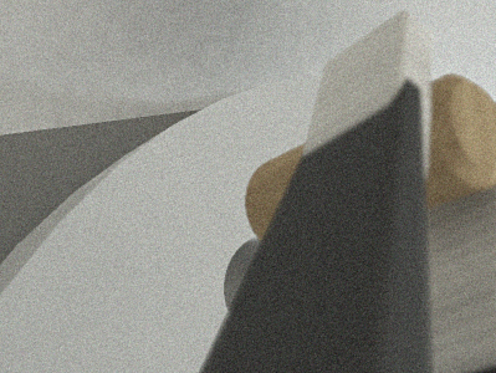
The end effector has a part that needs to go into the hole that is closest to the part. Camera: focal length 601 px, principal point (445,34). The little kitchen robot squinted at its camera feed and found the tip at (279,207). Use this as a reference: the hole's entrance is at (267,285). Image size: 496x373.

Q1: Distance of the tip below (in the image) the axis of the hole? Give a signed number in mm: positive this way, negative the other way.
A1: -10.6
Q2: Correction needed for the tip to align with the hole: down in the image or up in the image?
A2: down
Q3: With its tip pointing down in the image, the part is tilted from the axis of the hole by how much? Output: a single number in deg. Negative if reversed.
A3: 0
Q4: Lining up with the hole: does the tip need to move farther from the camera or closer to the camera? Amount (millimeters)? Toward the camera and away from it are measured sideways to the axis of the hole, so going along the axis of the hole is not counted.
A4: farther, 12.5 mm
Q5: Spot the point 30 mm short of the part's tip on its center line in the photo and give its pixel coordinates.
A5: (438,142)
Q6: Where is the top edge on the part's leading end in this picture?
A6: (270,172)
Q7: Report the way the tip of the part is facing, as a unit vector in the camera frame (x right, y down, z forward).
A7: [-0.75, 0.40, 0.53]
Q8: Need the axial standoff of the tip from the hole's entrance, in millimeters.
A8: 24.7 mm
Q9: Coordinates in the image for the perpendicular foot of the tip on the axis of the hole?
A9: (362,256)
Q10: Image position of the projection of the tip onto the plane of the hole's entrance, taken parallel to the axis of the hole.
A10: (188,244)
